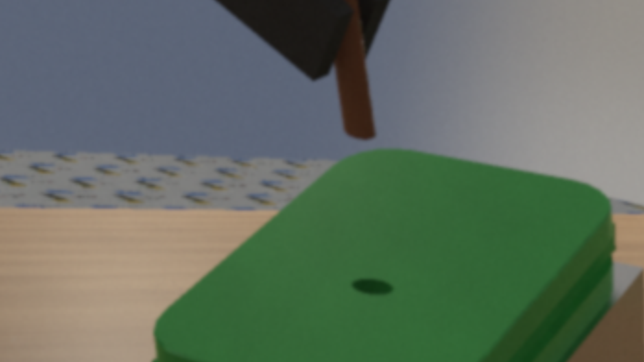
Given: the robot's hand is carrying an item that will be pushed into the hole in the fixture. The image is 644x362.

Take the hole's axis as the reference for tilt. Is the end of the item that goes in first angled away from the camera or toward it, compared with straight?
away

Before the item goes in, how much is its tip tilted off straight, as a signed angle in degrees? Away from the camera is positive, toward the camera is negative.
+5°

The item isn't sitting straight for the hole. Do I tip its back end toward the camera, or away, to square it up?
Away

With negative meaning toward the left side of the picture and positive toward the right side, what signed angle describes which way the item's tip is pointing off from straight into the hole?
+3°

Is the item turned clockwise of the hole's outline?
Yes.
